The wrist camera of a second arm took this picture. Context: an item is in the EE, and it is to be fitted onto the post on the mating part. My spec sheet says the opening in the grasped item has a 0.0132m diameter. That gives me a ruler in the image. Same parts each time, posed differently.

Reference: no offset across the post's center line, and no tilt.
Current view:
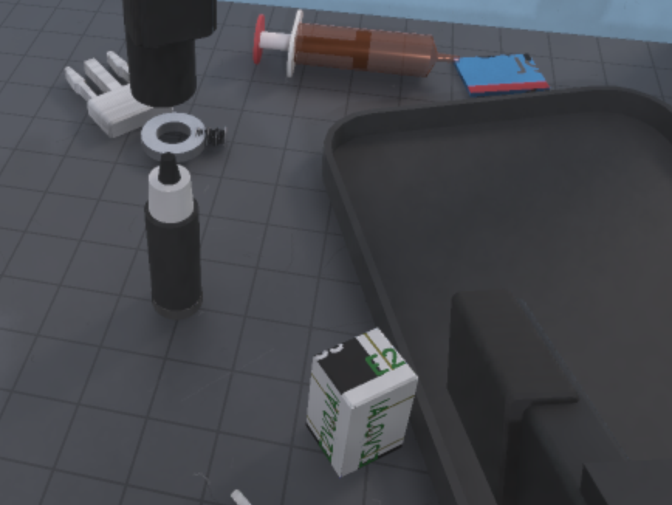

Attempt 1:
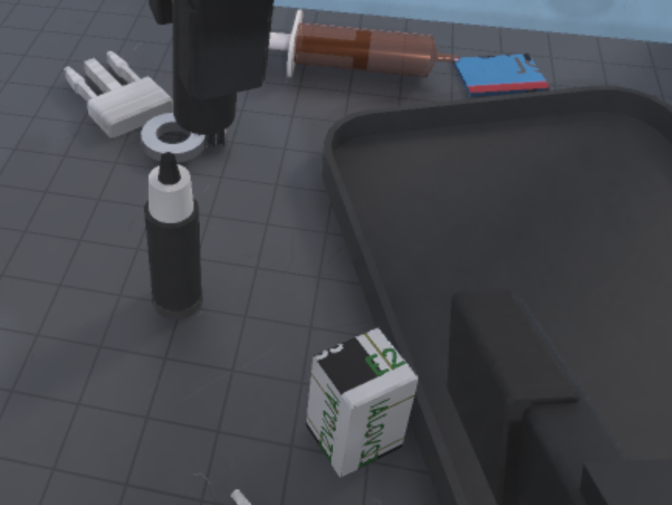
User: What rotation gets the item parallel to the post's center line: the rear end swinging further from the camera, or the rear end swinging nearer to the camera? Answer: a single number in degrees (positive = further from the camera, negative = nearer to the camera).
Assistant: 8.7
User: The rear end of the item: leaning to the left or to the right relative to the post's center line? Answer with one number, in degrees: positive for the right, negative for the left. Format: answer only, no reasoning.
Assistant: 2.1
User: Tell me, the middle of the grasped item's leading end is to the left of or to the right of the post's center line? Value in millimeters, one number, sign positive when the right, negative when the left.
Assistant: 10
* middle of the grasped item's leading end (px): [204, 112]
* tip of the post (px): [168, 156]

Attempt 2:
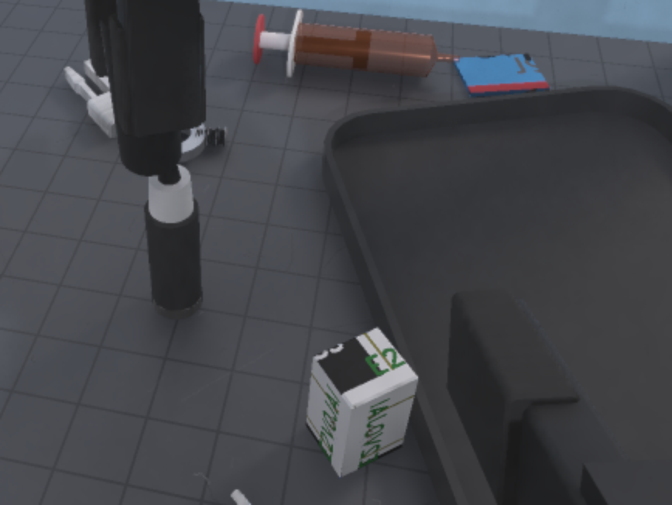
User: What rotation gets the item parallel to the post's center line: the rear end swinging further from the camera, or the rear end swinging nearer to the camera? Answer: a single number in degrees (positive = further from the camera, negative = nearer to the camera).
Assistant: 8.8
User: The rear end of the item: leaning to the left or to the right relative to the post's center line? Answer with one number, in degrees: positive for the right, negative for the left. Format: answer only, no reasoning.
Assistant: -0.8
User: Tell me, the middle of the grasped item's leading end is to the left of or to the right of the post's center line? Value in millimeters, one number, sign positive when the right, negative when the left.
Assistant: -4
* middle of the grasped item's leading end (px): [151, 152]
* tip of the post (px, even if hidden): [168, 156]

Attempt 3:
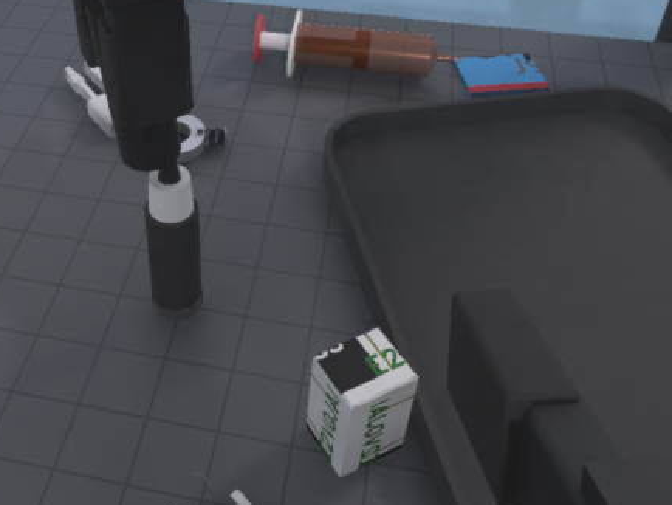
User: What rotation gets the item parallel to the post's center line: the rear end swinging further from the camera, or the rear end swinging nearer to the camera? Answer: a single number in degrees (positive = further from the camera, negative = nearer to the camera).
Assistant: 2.9
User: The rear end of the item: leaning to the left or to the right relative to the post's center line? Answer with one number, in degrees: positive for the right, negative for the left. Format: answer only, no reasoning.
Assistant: -4.9
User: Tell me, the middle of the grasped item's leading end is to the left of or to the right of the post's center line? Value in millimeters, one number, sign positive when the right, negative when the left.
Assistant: -4
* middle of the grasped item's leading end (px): [150, 150]
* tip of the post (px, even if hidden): [168, 156]

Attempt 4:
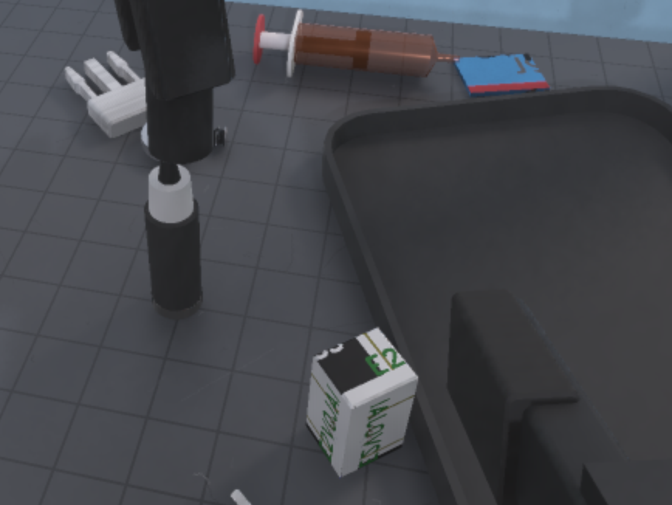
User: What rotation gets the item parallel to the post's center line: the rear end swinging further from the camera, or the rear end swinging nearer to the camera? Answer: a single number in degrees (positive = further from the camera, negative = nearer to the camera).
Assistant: -9.0
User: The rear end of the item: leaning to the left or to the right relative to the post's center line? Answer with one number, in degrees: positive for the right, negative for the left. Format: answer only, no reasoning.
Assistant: 1.4
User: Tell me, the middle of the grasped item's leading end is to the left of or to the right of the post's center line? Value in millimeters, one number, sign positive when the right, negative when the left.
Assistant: 3
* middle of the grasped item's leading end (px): [180, 147]
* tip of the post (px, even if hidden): [168, 156]

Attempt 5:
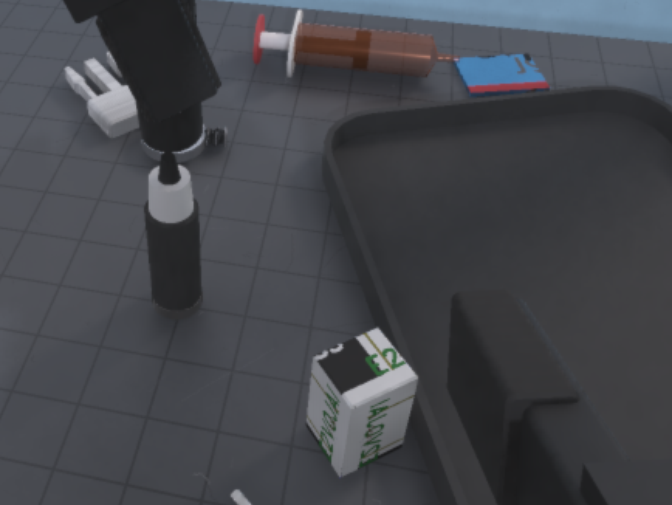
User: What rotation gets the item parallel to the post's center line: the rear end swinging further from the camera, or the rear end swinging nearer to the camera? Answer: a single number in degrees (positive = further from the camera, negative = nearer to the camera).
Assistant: 7.7
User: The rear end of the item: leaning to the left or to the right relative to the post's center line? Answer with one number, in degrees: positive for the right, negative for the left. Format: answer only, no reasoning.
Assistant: -2.0
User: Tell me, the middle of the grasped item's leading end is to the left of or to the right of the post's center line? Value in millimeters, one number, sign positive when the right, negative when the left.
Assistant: 1
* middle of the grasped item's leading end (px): [171, 130]
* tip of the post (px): [168, 156]

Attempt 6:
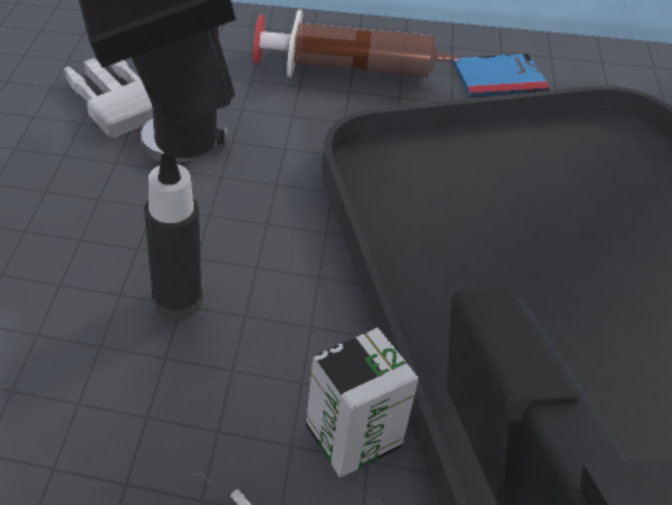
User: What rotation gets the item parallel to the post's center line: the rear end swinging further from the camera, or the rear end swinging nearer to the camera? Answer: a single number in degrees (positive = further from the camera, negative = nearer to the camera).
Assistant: 2.5
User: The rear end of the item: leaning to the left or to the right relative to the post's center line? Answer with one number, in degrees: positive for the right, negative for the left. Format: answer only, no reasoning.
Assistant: 0.4
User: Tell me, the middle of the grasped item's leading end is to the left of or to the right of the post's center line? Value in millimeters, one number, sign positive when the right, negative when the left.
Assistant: 5
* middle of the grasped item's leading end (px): [185, 137]
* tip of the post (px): [168, 156]

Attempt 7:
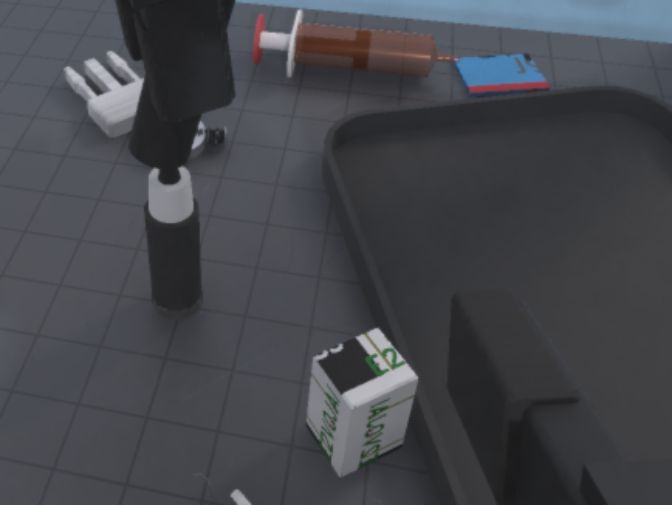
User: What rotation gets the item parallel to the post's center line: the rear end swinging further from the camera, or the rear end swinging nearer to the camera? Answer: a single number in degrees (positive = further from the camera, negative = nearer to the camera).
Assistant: -4.1
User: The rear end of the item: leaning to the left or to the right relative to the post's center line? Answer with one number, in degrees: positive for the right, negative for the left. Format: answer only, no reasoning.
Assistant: 15.7
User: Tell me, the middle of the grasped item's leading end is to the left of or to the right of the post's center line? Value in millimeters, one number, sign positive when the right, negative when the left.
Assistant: -2
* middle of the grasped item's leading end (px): [158, 150]
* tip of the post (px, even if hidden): [168, 156]
